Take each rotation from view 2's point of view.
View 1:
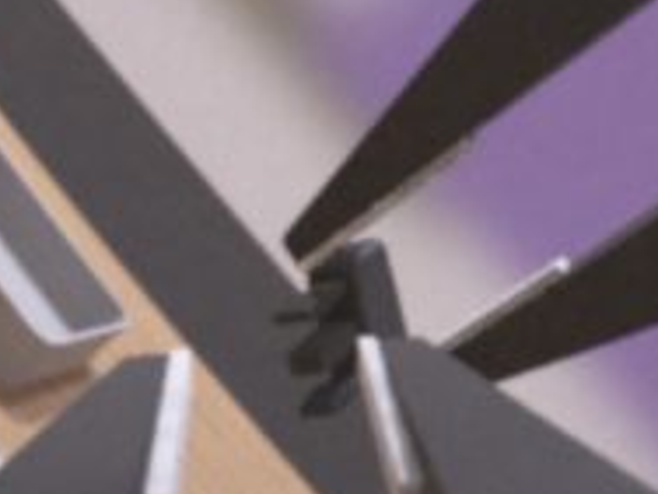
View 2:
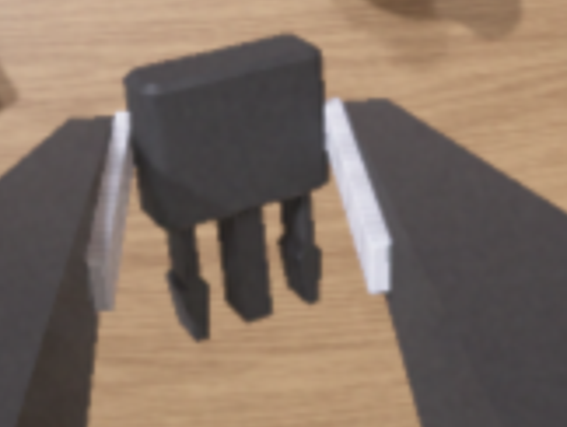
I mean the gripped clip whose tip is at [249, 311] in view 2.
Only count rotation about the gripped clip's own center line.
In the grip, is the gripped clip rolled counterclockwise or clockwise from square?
Counterclockwise
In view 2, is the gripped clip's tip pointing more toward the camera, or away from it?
Away
